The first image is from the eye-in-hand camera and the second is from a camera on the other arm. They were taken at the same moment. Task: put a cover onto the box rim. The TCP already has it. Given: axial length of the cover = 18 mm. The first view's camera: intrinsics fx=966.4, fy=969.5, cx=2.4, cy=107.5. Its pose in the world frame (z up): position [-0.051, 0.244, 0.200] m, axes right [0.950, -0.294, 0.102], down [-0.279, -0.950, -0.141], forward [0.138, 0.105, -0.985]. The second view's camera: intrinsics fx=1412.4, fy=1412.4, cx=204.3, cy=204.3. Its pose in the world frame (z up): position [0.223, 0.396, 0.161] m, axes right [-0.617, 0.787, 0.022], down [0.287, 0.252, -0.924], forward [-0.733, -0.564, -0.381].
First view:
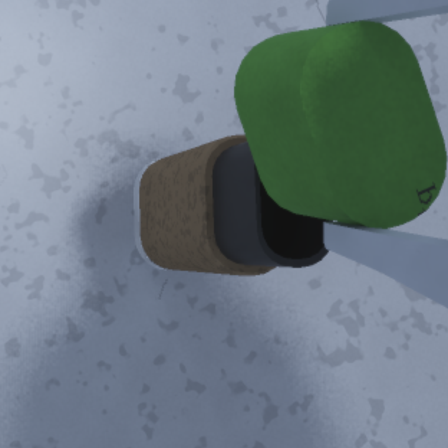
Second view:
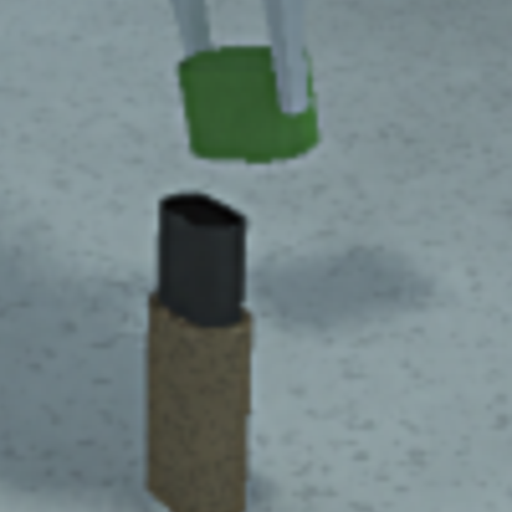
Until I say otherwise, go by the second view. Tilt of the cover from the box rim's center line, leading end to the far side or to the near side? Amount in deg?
Near side, 1.7°
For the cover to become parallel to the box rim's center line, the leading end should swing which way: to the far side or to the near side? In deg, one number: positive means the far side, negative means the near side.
1.7
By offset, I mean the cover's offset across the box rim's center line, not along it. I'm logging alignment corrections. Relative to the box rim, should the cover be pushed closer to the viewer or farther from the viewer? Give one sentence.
It should be pushed farther from the viewer.
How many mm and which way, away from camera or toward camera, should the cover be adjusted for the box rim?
4.9 mm away from the camera.
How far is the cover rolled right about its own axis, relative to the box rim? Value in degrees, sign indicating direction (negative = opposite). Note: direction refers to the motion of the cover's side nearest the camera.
21.5
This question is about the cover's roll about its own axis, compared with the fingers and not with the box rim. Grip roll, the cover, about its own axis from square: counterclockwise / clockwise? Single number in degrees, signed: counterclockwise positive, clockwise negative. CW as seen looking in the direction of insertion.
21.5
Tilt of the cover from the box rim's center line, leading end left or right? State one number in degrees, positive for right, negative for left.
10.5
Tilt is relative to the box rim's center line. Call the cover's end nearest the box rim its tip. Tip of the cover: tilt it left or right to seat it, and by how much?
Left by 10.5°
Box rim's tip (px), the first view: x=294, y=198
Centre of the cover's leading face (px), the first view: x=299, y=123
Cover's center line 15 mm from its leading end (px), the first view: x=360, y=124
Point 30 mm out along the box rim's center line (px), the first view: x=386, y=187
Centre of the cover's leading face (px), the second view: x=255, y=146
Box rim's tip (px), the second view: x=202, y=211
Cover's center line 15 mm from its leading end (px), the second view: x=243, y=74
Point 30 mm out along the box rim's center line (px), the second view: x=205, y=70
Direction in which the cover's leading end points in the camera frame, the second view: [0.16, 0.92, 0.35]
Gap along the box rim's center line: 16.1 mm
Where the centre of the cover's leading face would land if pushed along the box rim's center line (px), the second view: x=252, y=221
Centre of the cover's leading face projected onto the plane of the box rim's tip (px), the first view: x=259, y=136
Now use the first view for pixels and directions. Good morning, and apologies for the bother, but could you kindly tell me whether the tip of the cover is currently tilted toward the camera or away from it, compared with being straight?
Toward
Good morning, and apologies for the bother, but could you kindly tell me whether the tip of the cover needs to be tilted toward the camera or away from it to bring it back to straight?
Away
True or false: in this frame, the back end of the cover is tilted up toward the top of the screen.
False
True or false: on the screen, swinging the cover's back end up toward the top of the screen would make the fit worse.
False
